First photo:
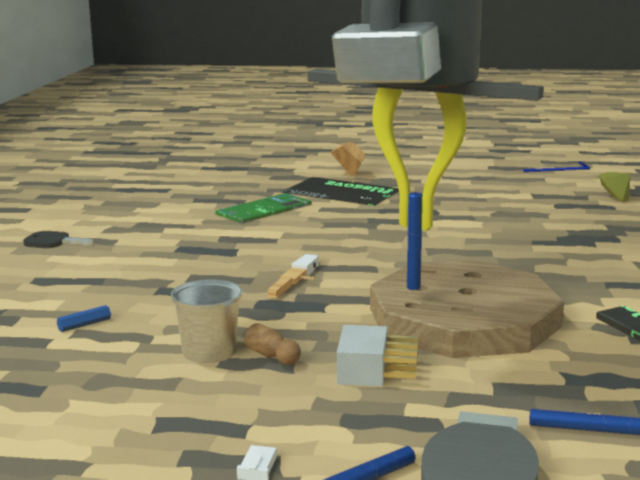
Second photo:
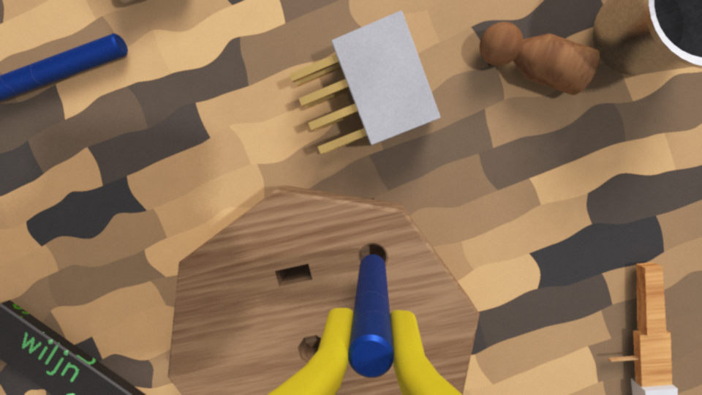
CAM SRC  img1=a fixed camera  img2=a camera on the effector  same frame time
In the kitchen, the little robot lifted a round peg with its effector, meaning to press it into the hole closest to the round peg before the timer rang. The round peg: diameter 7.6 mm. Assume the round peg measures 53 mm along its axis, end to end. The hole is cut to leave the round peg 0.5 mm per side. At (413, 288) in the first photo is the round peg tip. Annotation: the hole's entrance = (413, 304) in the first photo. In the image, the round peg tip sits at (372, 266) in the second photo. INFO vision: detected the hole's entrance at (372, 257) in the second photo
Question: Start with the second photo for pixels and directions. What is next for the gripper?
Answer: It's lined up and straight, so push it straight in.
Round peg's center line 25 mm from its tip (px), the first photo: (414, 244)
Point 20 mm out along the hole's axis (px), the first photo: (414, 270)
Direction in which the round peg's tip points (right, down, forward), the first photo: [0.01, 0.95, 0.32]
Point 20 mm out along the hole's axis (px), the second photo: (372, 277)
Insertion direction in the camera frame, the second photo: [0.07, -0.12, 0.99]
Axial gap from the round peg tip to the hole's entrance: 9.4 mm
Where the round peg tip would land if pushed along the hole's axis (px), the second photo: (372, 257)
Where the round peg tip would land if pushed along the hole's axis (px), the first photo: (413, 304)
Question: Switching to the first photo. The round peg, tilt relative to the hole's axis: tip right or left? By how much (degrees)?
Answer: 0°
